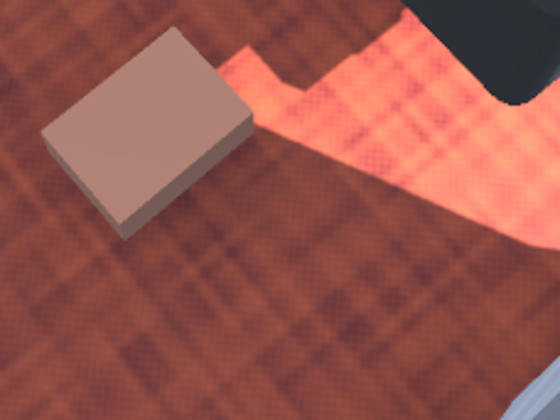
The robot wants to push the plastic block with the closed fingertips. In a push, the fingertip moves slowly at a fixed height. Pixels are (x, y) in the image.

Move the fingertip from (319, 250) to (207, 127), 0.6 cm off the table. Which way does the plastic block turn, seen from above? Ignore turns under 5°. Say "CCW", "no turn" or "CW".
CCW
